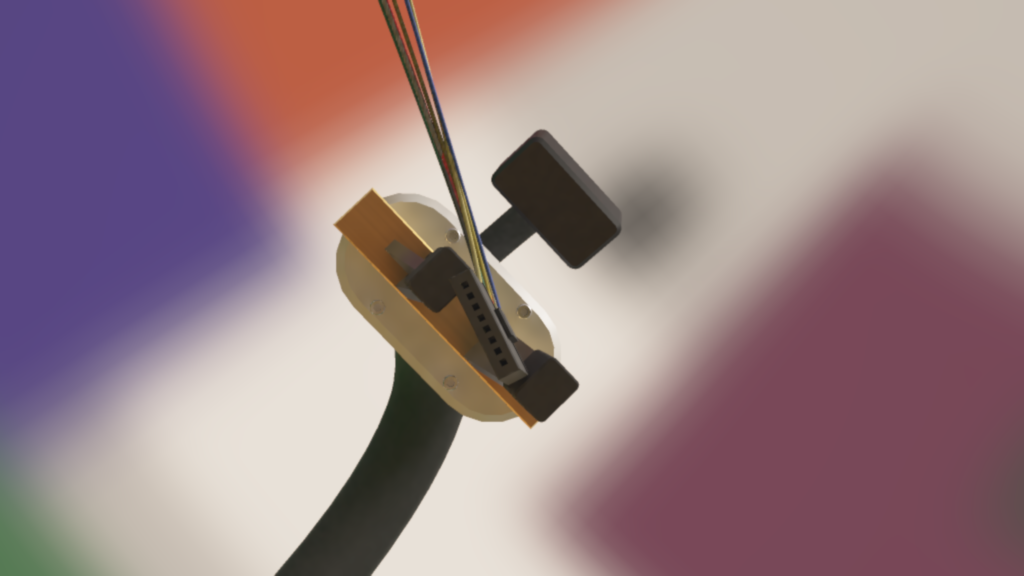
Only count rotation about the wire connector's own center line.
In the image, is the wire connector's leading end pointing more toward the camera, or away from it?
Toward

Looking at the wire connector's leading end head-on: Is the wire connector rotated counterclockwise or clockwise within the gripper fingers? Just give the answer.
Clockwise

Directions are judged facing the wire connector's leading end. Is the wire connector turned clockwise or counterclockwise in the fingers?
Clockwise

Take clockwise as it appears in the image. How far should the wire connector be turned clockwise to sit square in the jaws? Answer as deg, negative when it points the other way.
-17
